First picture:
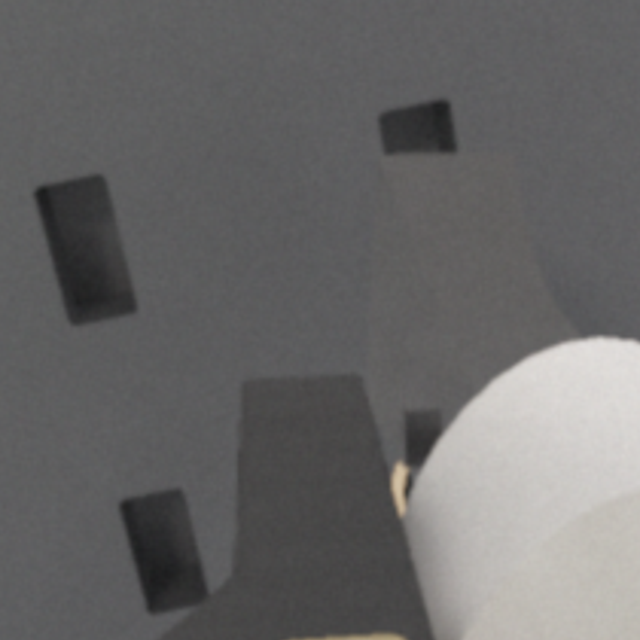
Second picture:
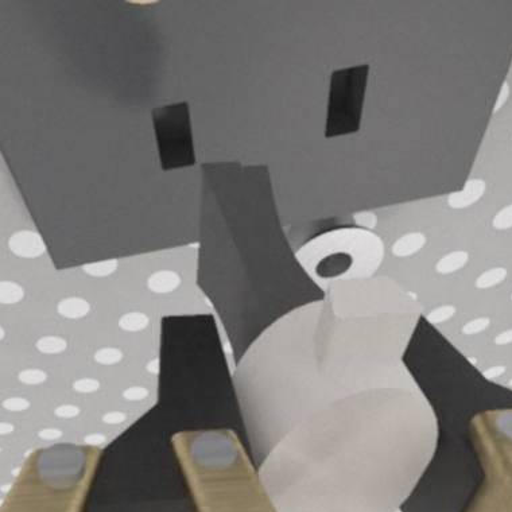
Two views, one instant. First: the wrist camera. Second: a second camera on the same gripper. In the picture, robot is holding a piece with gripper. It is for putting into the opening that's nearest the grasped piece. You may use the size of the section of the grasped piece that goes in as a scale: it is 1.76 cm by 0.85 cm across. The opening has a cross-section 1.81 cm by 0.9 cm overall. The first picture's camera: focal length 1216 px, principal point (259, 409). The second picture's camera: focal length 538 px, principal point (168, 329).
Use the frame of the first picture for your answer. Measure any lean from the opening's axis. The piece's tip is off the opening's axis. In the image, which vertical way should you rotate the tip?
Down

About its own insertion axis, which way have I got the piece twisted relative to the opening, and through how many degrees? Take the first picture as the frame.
Clockwise, through 11 degrees.

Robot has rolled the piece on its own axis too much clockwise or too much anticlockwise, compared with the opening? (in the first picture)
clockwise

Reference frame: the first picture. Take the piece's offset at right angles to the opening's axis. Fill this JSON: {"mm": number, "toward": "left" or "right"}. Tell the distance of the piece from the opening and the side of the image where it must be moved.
{"mm": 5.9, "toward": "right"}

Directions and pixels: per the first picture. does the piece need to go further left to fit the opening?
no

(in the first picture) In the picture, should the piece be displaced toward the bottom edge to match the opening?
No

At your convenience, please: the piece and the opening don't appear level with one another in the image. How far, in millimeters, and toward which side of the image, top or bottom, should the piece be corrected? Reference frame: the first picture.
Toward the top, 1.7 mm
